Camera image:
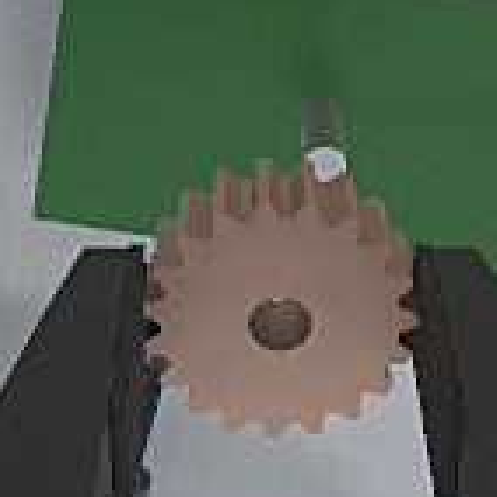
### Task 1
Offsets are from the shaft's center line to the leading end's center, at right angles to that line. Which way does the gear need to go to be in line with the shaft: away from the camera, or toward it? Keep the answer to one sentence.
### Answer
It needs to go away from the camera.

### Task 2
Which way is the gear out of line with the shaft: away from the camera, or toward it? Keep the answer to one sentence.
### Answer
It is out of line toward the camera.

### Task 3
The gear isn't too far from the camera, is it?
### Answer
No, it isn't.

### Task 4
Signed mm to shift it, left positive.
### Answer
-7.6 mm
